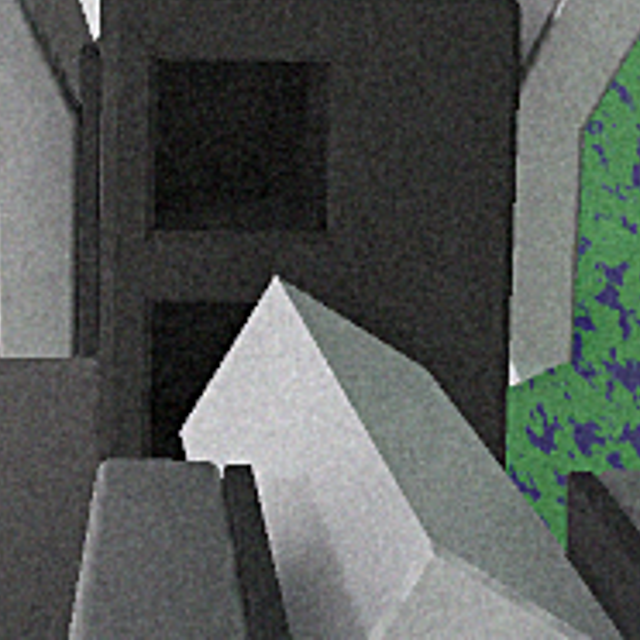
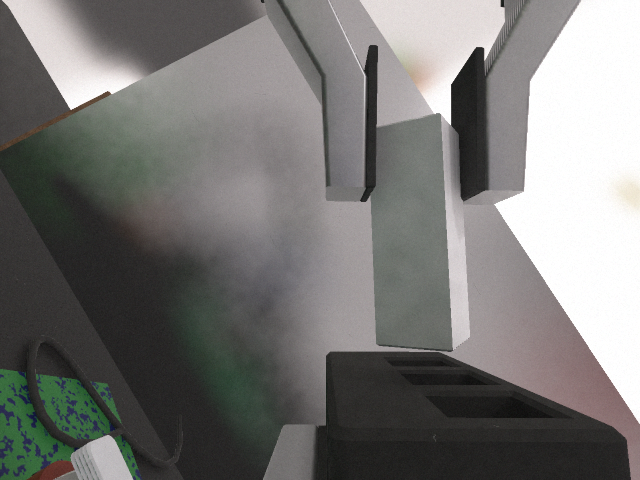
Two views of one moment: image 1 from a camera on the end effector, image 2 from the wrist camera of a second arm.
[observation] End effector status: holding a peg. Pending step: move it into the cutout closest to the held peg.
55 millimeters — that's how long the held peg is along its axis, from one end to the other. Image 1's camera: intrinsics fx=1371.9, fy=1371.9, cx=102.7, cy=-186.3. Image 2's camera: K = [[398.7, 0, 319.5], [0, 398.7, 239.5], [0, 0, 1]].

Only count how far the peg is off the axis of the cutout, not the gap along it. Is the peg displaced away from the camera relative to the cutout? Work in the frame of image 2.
No

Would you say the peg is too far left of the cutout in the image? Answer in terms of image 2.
Yes

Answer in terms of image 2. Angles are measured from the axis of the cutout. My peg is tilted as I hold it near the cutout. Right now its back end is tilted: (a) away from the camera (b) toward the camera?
b

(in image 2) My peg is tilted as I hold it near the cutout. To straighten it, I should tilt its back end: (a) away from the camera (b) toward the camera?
a

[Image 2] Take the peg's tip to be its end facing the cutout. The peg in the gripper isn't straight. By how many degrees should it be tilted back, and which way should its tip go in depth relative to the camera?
5°, tip toward the camera
